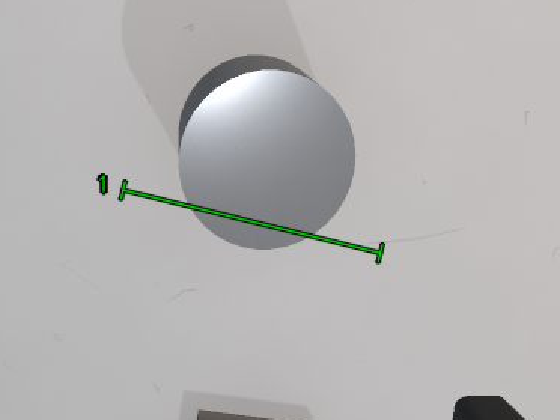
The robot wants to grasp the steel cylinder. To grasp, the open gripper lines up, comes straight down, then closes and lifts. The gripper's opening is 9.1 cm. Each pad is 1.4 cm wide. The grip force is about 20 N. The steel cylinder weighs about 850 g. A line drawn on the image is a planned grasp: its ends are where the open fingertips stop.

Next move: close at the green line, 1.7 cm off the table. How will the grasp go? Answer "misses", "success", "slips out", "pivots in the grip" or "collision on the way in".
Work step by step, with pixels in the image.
Open fingertips: (123, 190) and (380, 253)
Way in: clear.
The fingers overlap it by 3.5 cm from their tips.
They meet a corner or a slope.
That's too steep for friction to hold.
Answer: slips out
